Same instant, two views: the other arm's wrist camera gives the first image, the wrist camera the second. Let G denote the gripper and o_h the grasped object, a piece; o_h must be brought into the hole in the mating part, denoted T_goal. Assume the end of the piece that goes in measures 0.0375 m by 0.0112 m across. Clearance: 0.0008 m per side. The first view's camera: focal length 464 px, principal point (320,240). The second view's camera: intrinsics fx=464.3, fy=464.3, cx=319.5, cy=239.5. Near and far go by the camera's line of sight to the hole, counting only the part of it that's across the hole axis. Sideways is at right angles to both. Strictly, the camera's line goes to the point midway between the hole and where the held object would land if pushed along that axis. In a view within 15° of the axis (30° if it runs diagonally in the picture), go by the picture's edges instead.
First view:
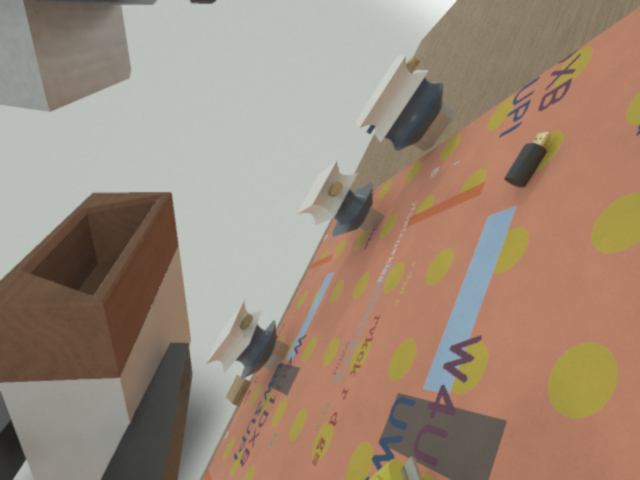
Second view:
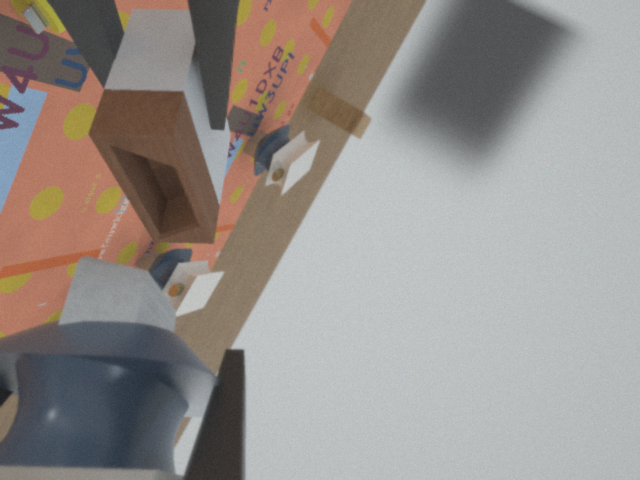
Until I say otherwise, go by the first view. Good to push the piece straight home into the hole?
Yes. It's lined up and straight, so guide it straight in.
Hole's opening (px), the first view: (95,234)
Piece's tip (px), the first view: (65,91)
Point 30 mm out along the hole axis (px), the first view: (59,65)
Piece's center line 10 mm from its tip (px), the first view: (50,24)
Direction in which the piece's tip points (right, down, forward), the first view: [-0.02, 0.90, 0.44]
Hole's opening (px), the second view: (161,199)
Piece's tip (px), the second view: (139,291)
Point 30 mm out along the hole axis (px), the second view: (136,308)
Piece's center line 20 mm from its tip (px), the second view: (119,379)
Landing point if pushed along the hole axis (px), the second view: (161,199)
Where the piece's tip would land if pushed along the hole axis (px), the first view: (95,234)

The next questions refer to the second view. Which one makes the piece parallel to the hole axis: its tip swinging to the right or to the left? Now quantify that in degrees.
0°
